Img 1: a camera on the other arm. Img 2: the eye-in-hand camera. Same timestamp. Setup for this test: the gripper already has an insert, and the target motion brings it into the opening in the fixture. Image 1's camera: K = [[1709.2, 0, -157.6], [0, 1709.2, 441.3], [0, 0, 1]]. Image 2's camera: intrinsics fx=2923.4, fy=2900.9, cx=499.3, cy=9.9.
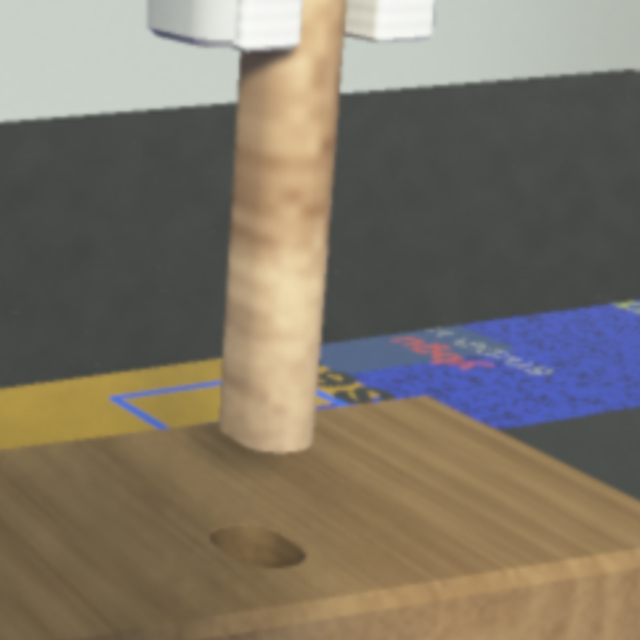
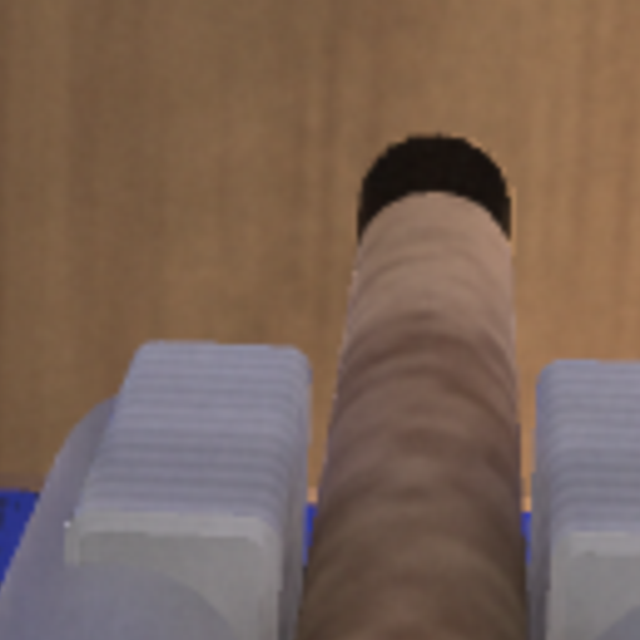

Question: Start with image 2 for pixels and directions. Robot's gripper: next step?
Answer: It's lined up and straight, so slide it straight in.
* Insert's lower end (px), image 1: (265, 433)
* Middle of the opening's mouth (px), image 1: (257, 545)
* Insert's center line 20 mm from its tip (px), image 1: (276, 260)
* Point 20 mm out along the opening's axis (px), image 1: (268, 380)
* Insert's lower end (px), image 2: (432, 305)
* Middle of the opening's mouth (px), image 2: (433, 242)
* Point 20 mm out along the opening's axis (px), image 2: (428, 341)
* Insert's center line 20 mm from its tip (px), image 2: (425, 423)
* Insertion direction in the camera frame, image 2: [-0.01, -0.17, 0.98]
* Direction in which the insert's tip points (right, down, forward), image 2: [-0.01, -0.17, 0.98]
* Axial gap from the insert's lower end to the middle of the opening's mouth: 13.6 mm
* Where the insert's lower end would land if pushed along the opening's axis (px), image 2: (434, 240)
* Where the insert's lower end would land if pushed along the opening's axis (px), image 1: (257, 544)
